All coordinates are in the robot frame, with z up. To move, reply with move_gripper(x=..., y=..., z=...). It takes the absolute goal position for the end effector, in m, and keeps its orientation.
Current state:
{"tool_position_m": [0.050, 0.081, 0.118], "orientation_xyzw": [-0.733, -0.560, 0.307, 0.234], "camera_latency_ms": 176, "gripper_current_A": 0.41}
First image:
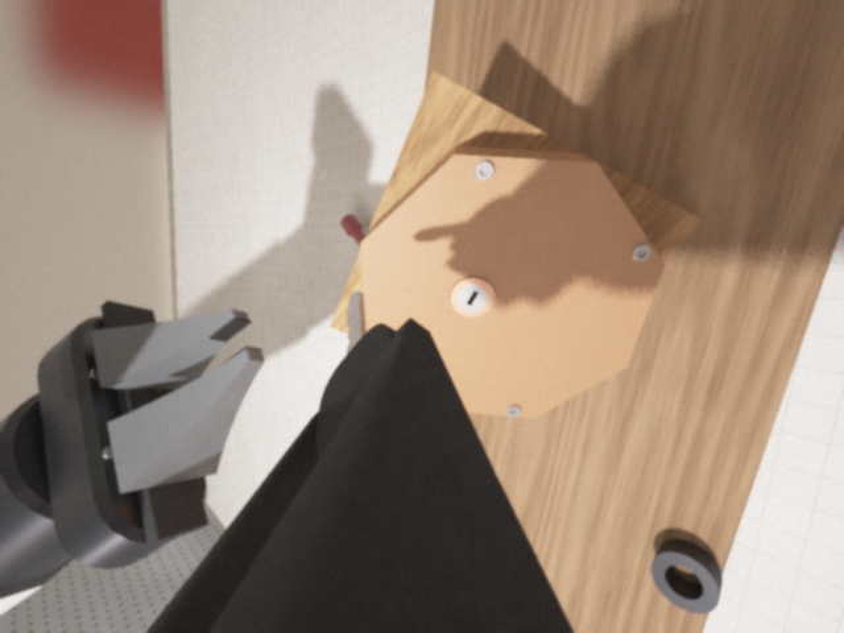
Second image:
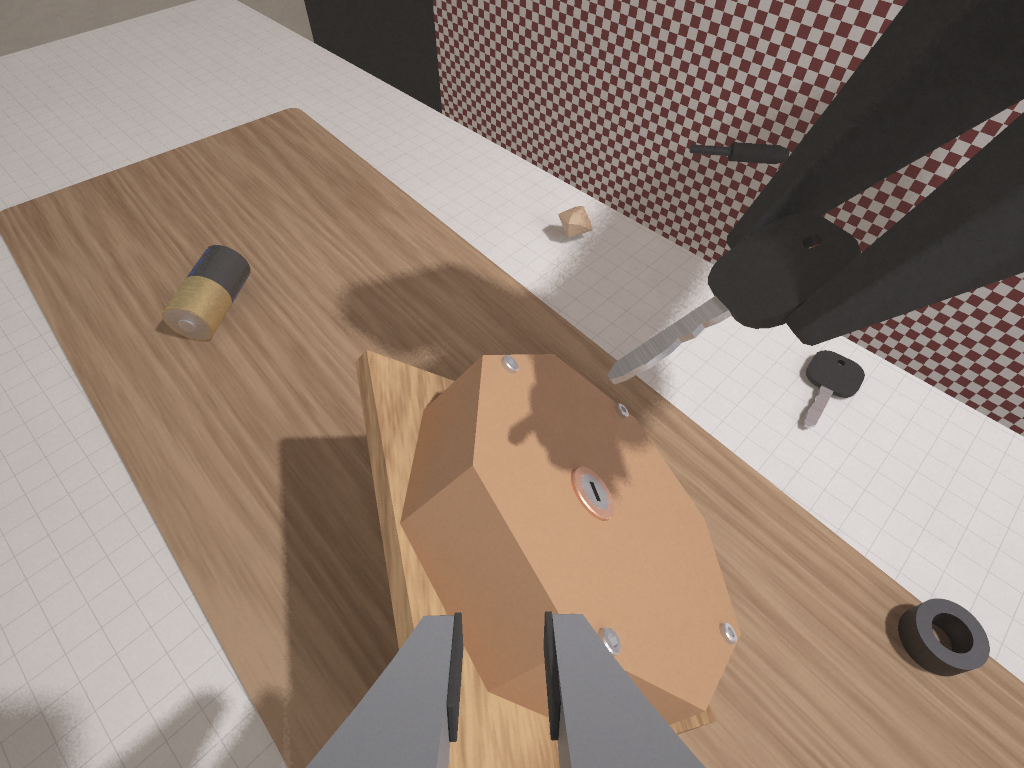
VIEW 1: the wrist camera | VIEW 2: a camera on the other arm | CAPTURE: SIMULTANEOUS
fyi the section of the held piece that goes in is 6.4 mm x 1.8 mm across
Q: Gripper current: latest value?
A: 0.41 A
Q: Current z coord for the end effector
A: 0.118 m
